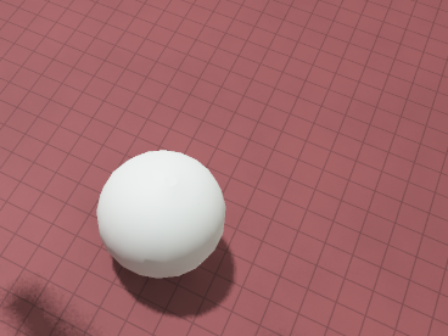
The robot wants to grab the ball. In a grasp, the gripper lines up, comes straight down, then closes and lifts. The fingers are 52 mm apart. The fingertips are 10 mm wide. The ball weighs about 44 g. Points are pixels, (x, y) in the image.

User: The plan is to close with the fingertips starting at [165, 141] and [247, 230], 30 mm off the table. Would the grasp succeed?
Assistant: No.
